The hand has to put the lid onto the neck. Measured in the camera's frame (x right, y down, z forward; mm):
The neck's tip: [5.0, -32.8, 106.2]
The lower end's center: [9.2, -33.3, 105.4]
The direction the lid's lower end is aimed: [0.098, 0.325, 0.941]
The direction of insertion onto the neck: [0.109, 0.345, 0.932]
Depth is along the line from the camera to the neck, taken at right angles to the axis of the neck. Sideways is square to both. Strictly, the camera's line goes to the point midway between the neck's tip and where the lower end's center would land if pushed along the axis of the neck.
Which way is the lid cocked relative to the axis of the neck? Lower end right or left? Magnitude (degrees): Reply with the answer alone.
0.5° left
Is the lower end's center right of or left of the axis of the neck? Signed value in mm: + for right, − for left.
4.3
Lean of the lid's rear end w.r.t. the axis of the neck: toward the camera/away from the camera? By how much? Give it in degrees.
1.3° toward
